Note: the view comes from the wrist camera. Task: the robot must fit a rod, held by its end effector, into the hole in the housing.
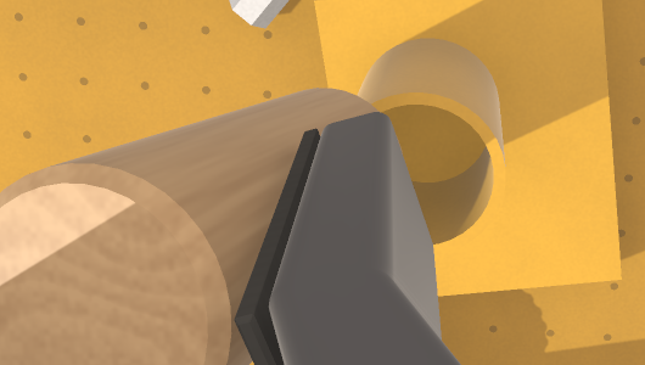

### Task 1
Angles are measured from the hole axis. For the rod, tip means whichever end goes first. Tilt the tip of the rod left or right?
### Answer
Left
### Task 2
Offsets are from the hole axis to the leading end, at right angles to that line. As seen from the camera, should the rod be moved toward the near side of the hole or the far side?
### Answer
far
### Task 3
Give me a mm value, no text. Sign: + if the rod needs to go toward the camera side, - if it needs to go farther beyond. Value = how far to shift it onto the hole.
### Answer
-2
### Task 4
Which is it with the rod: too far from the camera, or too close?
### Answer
Too close to the camera, 2 mm.
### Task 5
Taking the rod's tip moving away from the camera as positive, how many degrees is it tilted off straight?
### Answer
8°
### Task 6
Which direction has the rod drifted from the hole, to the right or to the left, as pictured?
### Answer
It has drifted to the left.
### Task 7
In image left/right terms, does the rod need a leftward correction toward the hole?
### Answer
No
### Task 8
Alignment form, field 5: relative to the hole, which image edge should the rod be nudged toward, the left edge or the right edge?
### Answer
Right edge
